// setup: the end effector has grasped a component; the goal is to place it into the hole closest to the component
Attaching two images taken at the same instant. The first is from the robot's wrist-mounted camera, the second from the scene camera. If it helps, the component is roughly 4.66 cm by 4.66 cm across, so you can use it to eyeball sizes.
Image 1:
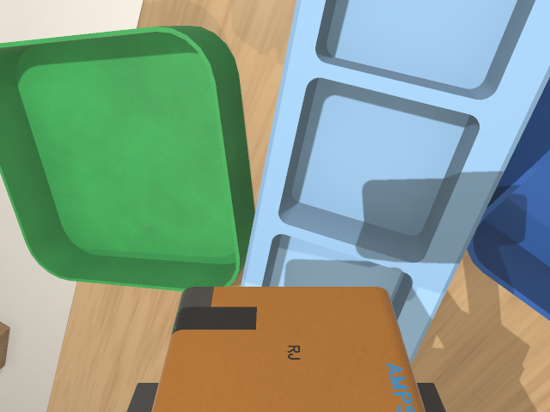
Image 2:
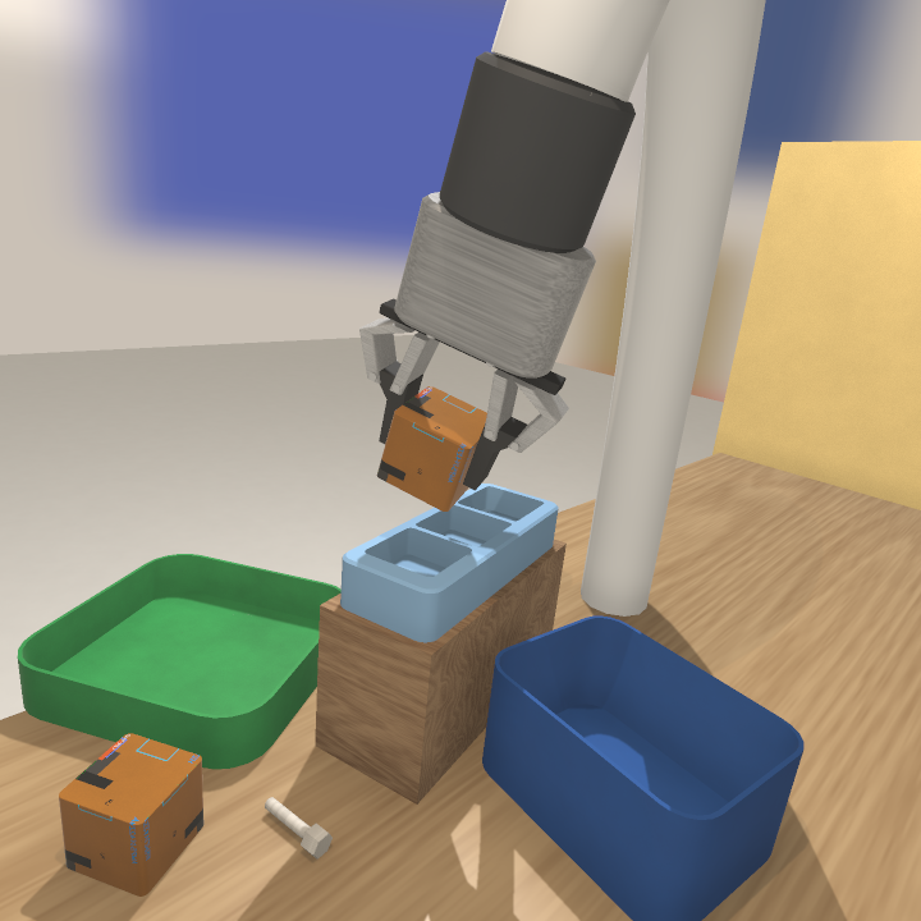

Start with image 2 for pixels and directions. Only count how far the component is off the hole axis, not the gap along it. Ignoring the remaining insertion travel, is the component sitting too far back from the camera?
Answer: Yes.

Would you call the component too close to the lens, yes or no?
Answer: No

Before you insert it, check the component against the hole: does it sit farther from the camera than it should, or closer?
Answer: Farther

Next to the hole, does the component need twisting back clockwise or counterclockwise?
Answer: clockwise

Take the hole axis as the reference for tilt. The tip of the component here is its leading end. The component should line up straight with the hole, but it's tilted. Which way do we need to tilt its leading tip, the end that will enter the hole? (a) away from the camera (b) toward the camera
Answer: b

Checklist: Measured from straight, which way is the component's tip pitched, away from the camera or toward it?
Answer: The tip is pitched 15° away from the camera.

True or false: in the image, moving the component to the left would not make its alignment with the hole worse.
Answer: True

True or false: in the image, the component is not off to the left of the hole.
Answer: True

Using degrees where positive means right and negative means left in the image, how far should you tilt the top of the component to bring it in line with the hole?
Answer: -11°

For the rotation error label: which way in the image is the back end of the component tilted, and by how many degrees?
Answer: Right, 11°

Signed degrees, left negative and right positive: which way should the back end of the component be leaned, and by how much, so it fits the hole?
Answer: -11°
